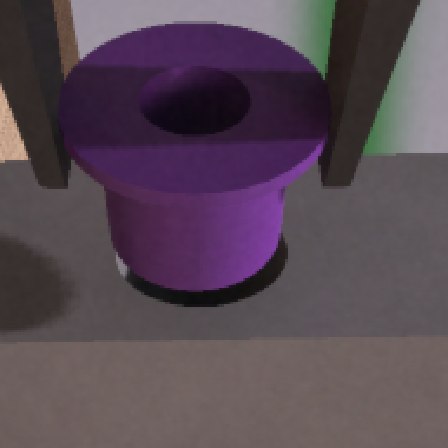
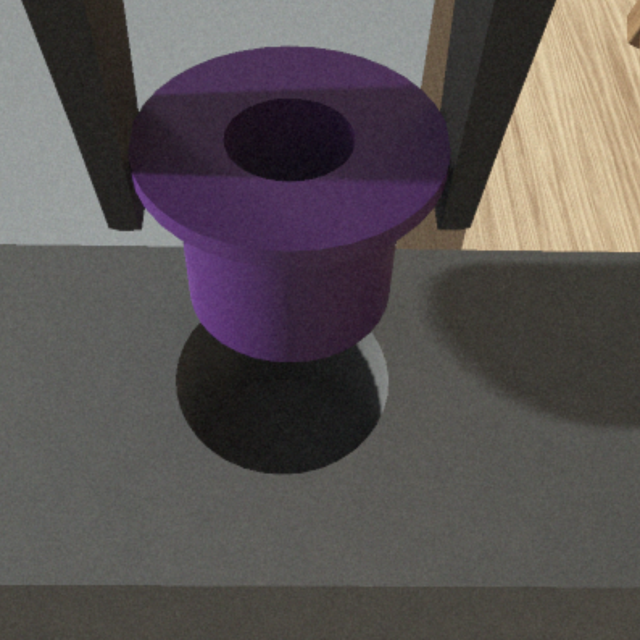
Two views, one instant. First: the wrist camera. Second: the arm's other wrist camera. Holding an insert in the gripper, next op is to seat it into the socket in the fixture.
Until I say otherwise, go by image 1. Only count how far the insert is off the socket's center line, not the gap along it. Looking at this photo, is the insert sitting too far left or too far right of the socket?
It's sitting too far left.
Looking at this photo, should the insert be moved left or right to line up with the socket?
It should be moved right.
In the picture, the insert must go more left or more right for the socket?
More right
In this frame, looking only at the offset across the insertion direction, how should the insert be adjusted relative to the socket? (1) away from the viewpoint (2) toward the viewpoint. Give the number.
1
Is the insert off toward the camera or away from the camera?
toward the camera
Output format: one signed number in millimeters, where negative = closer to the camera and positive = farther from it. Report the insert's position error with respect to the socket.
-7
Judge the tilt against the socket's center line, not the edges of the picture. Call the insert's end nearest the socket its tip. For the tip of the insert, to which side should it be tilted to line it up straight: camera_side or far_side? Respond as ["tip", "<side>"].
["tip", "camera_side"]
